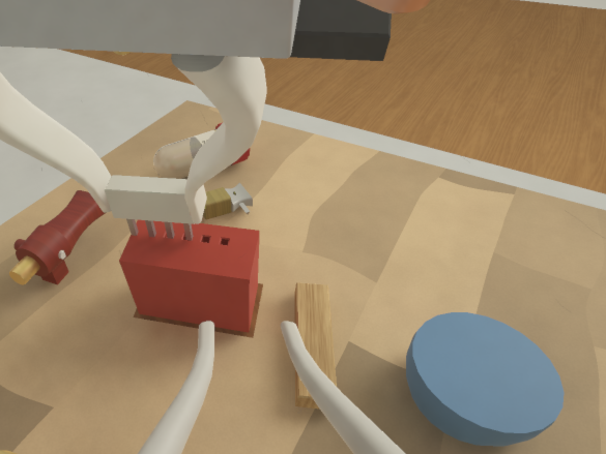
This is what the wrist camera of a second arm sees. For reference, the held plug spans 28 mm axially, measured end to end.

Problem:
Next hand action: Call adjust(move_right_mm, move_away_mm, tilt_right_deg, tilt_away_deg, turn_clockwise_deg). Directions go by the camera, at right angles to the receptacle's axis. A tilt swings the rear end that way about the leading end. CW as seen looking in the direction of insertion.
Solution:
adjust(14.0, -3.6, 0, -3, 2)

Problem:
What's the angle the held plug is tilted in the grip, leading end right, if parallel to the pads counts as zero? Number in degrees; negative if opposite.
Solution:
1

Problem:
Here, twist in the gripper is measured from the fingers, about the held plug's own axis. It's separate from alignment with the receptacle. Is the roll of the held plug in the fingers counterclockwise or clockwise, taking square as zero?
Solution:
counterclockwise
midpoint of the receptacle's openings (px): [196, 237]
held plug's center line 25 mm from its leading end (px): [150, 189]
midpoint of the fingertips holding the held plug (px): [155, 206]
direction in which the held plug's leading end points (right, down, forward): [0.08, 0.66, 0.74]
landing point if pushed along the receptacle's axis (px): [162, 237]
